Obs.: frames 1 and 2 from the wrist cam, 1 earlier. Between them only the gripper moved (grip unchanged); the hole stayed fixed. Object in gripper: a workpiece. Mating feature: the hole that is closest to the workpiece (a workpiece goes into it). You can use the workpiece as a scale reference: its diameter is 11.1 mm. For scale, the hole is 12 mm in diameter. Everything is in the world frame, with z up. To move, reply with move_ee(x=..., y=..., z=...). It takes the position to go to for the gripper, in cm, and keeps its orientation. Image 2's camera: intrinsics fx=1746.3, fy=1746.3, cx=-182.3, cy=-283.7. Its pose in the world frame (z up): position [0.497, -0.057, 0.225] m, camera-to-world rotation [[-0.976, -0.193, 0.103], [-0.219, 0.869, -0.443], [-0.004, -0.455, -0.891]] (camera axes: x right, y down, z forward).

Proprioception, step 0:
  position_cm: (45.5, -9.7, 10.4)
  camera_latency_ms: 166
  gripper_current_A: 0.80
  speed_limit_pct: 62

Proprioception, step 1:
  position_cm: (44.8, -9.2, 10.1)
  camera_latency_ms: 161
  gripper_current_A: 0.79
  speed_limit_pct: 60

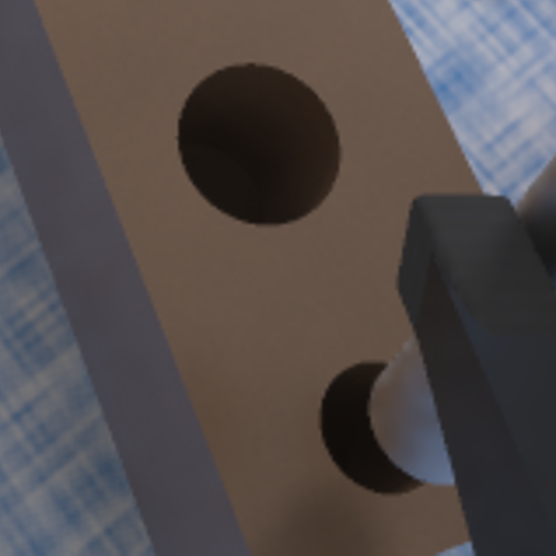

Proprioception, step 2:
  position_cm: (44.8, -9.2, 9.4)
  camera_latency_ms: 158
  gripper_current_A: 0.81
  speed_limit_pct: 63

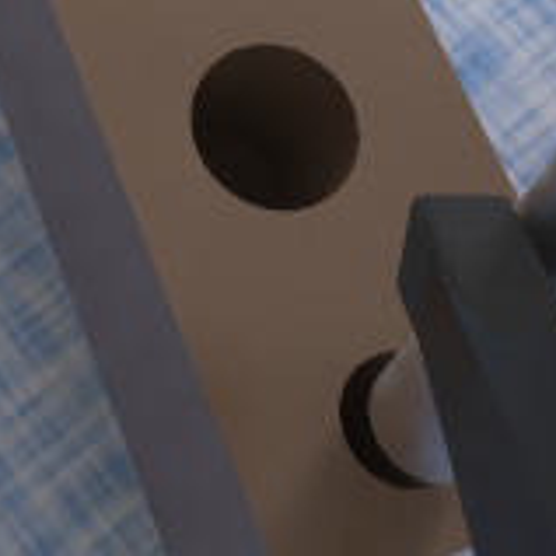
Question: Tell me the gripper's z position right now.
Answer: 9.4 cm
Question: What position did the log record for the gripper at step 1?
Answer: (44.8, -9.2, 10.1)
